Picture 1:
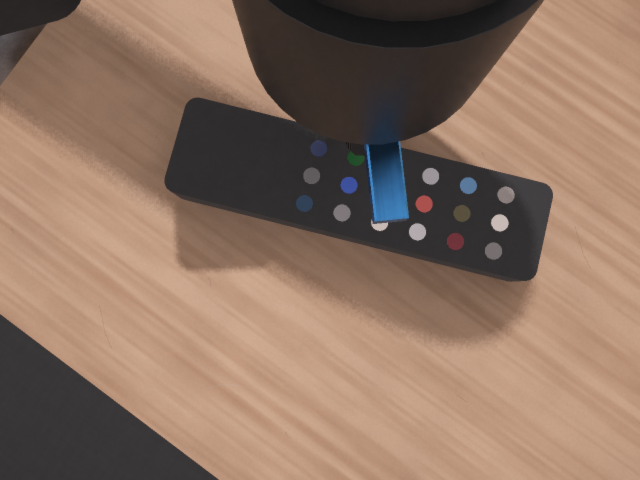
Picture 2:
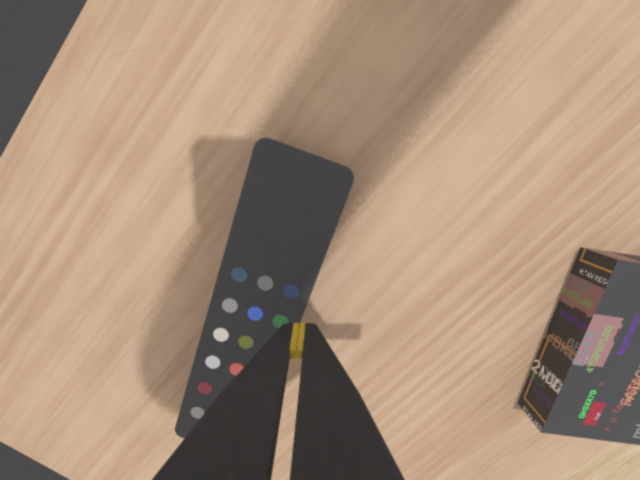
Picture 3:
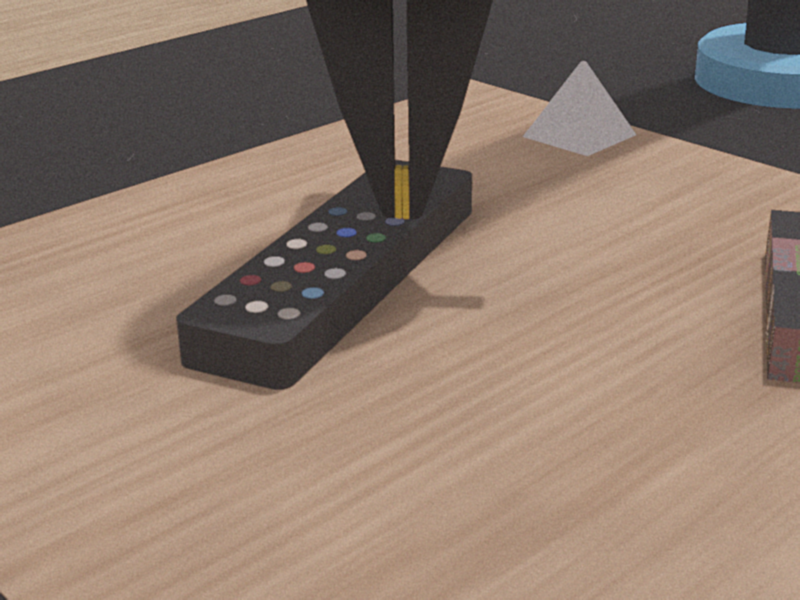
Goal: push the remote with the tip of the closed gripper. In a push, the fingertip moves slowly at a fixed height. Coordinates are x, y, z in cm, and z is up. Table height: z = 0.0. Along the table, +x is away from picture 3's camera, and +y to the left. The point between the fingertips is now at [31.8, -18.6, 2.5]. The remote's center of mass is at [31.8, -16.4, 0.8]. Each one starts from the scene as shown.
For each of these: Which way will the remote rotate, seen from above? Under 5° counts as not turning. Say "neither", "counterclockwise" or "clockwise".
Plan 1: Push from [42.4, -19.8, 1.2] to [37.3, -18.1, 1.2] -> neither
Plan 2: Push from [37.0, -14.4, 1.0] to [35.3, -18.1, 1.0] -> clockwise
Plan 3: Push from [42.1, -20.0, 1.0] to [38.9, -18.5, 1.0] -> neither
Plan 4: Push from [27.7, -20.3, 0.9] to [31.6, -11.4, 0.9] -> clockwise
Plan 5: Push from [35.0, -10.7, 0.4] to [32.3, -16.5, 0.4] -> clockwise
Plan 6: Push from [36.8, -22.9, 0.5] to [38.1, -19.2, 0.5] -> counterclockwise
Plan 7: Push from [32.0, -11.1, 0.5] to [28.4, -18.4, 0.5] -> counterclockwise
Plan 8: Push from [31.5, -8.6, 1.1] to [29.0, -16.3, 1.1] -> counterclockwise
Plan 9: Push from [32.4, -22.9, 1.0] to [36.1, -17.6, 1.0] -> counterclockwise
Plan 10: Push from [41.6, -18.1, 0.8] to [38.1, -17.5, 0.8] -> neither
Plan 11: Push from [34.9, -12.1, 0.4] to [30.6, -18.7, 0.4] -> clockwise
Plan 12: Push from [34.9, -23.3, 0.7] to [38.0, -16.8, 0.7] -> counterclockwise
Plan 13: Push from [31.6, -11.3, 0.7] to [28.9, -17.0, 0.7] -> counterclockwise
